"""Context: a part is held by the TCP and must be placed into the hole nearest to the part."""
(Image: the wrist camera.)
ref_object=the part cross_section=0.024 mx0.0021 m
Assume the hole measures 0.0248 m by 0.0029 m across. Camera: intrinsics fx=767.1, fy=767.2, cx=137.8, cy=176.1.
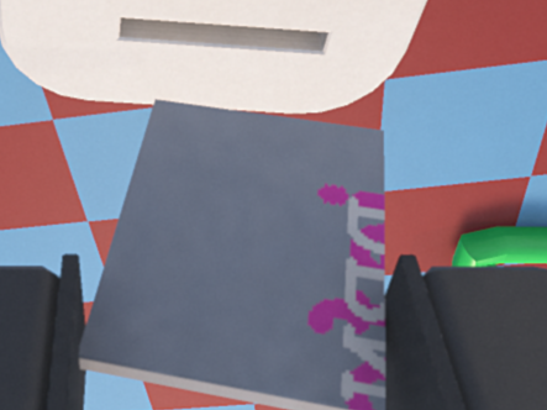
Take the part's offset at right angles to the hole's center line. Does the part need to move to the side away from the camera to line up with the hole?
No

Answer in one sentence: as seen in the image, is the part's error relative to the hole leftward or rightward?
Its error is rightward.

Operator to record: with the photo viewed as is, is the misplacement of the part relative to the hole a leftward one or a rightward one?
Rightward

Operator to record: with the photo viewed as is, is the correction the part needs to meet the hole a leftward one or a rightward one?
Leftward

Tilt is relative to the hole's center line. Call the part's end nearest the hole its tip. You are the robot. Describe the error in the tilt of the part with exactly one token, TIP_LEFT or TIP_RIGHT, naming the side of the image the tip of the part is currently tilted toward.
TIP_RIGHT

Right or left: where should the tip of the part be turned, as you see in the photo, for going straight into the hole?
left

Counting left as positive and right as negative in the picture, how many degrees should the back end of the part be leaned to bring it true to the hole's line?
-11°

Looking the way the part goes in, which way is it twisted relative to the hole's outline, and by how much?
Counterclockwise, 5°

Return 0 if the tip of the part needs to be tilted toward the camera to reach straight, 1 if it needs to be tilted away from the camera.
0

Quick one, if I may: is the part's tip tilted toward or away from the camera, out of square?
Away
